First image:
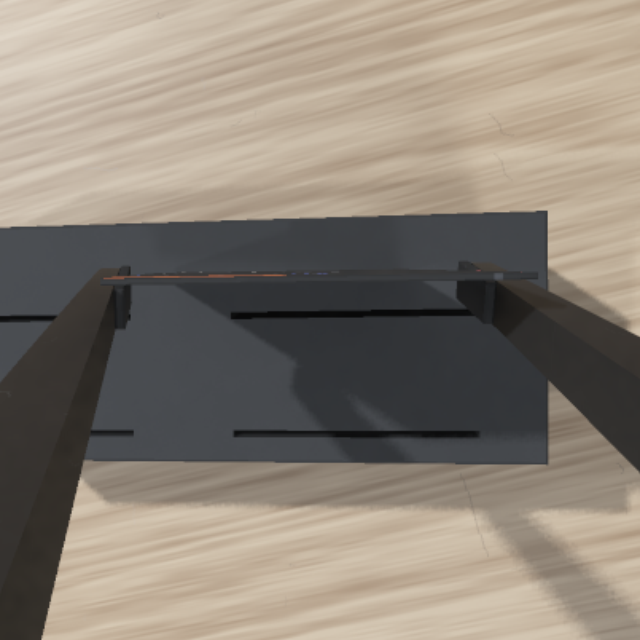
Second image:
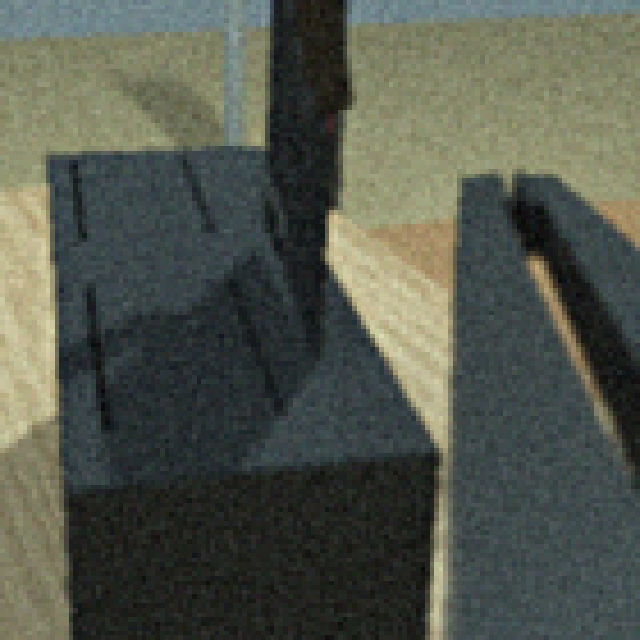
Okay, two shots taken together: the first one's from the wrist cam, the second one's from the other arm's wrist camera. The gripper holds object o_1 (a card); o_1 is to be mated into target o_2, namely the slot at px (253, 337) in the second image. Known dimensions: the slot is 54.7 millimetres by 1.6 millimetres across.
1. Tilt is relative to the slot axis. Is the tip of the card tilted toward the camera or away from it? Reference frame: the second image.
away
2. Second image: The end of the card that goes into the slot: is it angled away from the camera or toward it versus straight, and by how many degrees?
Away from the camera, 5°
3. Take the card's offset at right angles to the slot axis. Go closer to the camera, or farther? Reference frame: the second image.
Closer.
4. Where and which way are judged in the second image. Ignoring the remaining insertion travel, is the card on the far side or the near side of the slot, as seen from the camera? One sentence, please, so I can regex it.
It is on the far side.
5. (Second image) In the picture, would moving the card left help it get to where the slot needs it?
Yes
